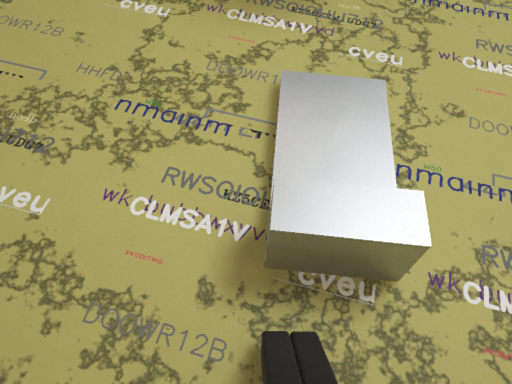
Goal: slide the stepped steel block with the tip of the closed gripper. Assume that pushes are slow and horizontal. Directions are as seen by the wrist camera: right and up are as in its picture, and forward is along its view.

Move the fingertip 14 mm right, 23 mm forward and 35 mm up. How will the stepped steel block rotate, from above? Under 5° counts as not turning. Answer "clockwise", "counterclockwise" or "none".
none

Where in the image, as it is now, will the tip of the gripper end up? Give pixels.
(316, 246)

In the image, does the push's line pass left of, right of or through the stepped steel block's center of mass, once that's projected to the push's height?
Through it

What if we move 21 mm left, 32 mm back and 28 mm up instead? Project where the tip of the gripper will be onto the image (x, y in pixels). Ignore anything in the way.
(228, 292)

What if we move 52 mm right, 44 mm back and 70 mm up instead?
(492, 148)
